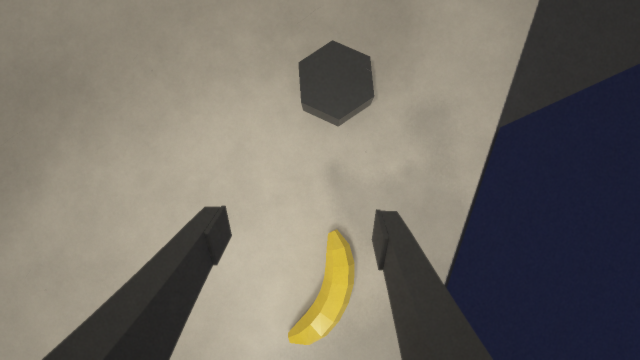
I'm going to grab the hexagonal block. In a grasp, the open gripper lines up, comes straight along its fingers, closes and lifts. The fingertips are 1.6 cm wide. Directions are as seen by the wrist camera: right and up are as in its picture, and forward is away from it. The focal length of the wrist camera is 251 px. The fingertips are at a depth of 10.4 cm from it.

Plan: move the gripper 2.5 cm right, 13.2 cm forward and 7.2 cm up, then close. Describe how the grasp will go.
The fingers miss it, and close on air.

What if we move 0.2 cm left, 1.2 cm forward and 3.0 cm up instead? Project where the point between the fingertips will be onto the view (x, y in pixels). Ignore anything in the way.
[297, 153]

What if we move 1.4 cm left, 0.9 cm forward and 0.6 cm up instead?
[270, 205]

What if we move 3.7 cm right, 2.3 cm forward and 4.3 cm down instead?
[376, 298]

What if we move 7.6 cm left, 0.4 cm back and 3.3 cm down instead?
[109, 307]

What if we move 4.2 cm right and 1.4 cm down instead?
[402, 257]

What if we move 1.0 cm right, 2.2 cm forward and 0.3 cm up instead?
[324, 208]

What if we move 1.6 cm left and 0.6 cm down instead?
[263, 237]

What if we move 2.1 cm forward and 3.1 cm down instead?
[304, 276]
